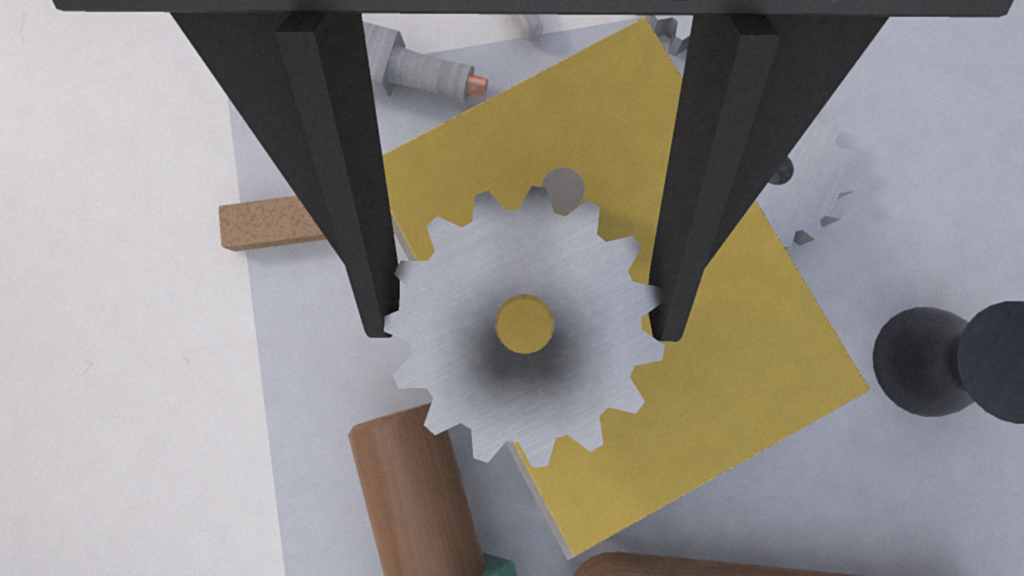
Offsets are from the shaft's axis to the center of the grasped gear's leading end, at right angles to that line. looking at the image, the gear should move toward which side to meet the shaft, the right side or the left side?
the right side
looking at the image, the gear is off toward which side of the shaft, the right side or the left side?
the left side
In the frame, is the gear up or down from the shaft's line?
It's down from the line in the frame.
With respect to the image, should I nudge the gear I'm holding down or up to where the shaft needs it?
up
